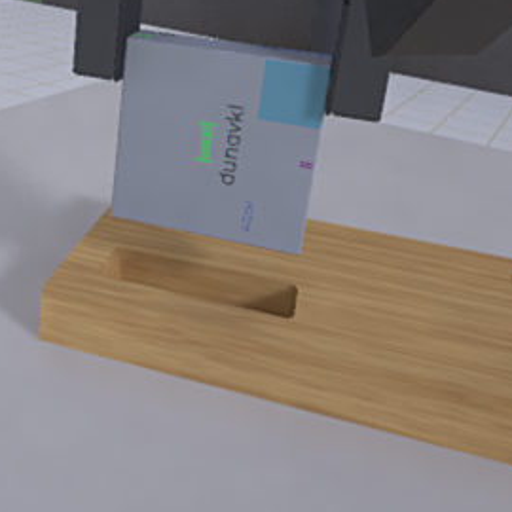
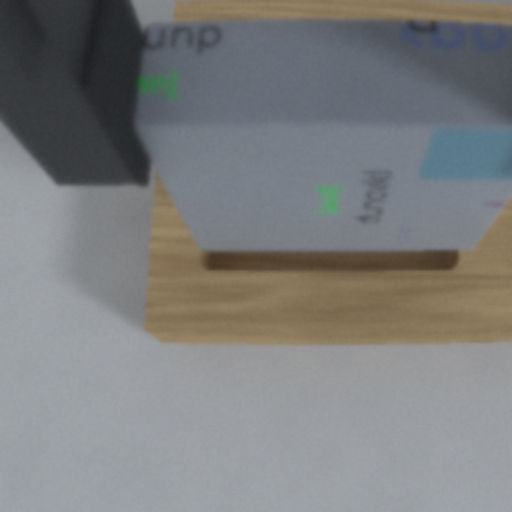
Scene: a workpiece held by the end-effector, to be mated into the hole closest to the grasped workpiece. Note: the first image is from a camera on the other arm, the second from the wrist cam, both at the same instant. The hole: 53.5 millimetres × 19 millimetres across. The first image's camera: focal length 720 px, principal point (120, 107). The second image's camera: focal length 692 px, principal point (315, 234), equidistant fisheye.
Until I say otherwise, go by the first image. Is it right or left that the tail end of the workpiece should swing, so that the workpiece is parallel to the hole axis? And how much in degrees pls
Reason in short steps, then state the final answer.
Leading end at (206, 224)
30 mm back along its center line: (220, 116)
If it were straight, that would be at (220, 116)
The difference has a component of 0.0 px right
At about 3.97 px/mm, that's 0.0 / 3.97 = 0.0 mm
Its tail end leans asin(0.0 / 30) = 0° that way
So: 0°
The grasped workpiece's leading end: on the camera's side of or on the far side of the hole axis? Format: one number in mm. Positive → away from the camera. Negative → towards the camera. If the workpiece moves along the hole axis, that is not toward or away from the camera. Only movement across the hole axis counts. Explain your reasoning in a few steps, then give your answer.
The first image: leading end at (206, 224), hole at (198, 279)
The second image: leading end at (336, 210), hole at (329, 226)
Let g be the gap along the axis, d the offset away from the first image's camera, and s the offset to the right in the first image
s ≈ 0.4 mm
In the first image it looks 14.6 mm out along the axis: 0.88 g + 0.48 d = 14.6
In the second image it looks 2.9 mm out along the axis: 0.32 g + 0.93 d + 0.18 s = 2.9
Solving: g = 18.4 mm, d = -3.3 mm
So: -3.3
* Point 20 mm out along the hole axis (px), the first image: (206, 213)
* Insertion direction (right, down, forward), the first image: [-0.09, 0.96, 0.27]
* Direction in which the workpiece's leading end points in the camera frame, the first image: [-0.09, 0.96, 0.27]
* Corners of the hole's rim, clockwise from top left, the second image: (203, 184), (453, 184), (459, 270), (198, 270)
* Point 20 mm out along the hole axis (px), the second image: (331, 190)
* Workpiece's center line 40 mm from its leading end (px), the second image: (344, 102)
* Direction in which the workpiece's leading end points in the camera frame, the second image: [0.00, 0.31, 0.95]
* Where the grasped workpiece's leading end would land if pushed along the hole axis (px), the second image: (333, 241)
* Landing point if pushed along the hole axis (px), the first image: (198, 286)
